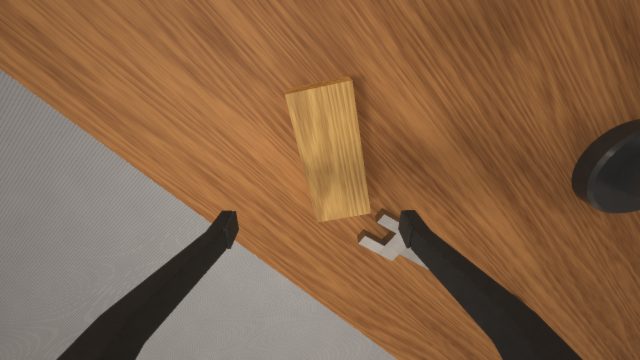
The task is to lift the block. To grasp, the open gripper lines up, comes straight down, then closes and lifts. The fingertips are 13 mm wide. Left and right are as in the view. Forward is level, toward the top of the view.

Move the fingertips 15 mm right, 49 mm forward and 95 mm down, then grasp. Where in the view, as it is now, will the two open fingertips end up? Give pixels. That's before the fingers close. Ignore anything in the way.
[280, 99] and [394, 99]

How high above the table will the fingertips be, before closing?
16 mm

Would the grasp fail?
No

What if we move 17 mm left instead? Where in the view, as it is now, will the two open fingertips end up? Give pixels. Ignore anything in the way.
[208, 220] and [369, 219]

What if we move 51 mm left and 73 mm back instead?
[178, 309] and [311, 308]
